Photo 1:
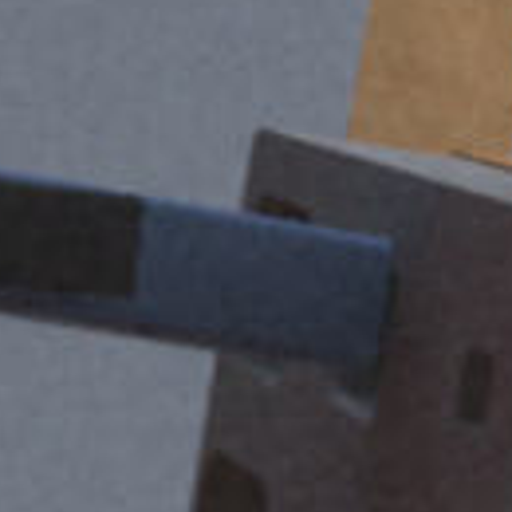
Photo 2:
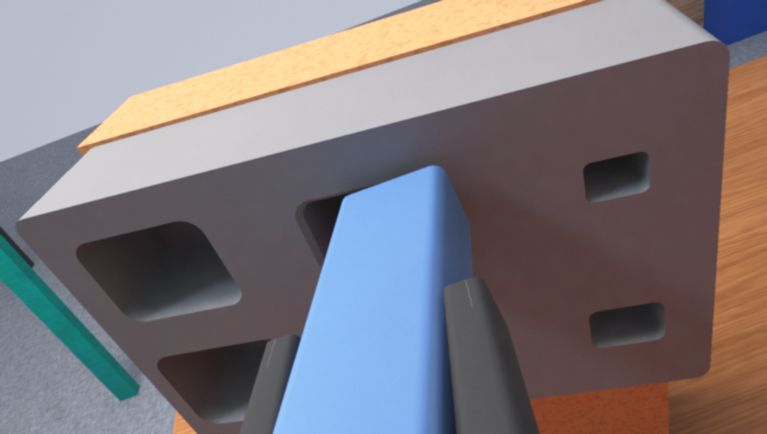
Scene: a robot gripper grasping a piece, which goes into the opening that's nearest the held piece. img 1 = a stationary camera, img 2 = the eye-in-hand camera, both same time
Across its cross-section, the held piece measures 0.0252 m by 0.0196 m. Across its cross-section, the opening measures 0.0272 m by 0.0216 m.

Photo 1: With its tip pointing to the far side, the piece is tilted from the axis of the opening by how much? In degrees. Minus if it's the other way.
-1.5
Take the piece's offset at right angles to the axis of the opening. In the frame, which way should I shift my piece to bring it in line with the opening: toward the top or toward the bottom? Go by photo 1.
bottom
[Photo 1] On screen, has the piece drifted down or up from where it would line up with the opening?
Up
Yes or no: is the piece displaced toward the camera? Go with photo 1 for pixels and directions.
Yes
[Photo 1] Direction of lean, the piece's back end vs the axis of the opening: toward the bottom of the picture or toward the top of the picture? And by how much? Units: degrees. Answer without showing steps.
2.4° up
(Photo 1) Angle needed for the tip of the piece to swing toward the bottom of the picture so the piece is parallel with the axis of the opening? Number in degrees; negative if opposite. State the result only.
-2.4
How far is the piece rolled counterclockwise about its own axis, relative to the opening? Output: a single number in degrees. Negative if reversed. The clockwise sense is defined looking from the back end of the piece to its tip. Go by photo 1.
8.1
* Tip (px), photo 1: (361, 307)
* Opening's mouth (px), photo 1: (360, 333)
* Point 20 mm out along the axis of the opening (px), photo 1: (232, 316)
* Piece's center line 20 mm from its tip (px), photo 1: (230, 284)
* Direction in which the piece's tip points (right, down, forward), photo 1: [0.89, 0.19, 0.42]
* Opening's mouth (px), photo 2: (365, 231)
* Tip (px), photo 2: (405, 215)
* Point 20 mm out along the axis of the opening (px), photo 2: (356, 289)
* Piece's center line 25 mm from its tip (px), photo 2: (397, 289)
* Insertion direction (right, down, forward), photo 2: [0.06, -0.60, 0.80]
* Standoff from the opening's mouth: 4.0 mm
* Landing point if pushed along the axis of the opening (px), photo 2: (406, 205)
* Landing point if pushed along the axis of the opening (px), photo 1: (387, 310)
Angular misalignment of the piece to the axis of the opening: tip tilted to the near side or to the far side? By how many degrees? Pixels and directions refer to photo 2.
1.4° to the far side
